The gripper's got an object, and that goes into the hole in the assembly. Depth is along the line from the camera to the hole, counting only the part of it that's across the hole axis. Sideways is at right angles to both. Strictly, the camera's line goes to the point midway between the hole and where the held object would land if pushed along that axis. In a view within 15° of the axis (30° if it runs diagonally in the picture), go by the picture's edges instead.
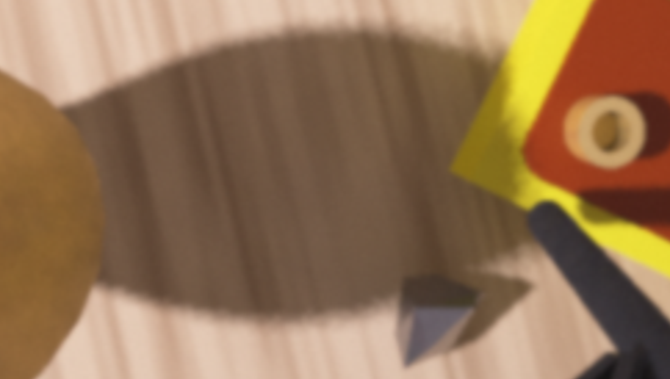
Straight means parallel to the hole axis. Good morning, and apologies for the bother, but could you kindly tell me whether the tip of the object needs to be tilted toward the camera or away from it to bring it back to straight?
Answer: Toward
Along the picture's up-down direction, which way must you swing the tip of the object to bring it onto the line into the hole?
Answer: Downward
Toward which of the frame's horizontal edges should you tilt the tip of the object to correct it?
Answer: Toward the bottom edge
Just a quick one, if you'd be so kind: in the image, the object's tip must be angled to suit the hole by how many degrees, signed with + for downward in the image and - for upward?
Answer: +4°
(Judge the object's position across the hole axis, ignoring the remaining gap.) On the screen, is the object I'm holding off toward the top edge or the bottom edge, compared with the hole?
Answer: bottom
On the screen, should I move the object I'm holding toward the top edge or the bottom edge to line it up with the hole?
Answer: top
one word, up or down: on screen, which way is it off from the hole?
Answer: down
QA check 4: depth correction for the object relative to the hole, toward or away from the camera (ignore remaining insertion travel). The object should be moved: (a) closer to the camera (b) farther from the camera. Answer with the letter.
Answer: b
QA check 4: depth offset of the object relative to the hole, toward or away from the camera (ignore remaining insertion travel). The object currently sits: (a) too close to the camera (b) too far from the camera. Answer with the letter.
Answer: a
